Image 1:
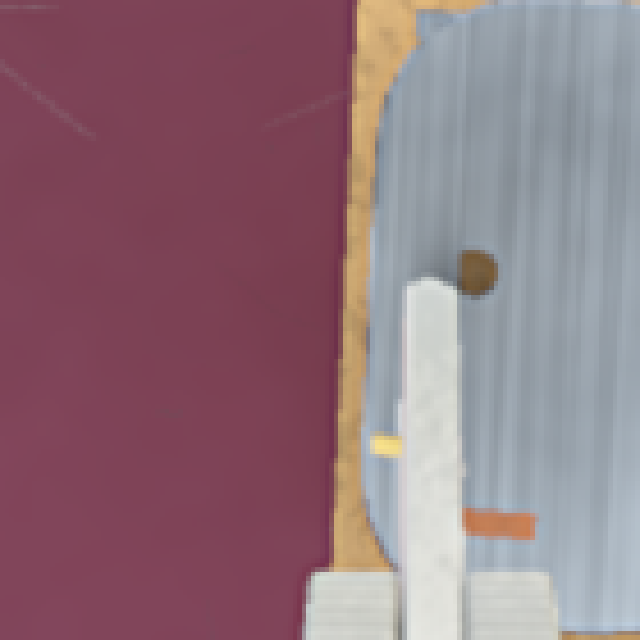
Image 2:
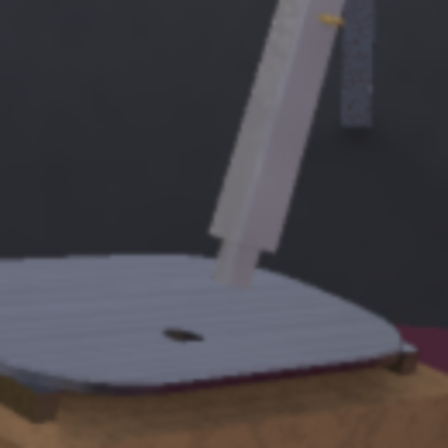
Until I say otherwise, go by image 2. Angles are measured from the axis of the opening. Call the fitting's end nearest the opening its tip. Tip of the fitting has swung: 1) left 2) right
1
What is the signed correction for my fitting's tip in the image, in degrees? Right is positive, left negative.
5°
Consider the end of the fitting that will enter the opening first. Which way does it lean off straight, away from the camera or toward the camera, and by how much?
Toward the camera, 10°
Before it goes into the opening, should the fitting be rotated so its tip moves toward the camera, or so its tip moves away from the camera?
It should be rotated so its tip moves away from the camera.
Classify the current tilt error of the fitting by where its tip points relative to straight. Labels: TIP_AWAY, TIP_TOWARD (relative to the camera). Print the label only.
TIP_TOWARD
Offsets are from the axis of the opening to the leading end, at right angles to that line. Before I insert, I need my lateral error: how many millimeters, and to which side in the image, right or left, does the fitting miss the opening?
4.0 mm, right
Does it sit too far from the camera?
No.
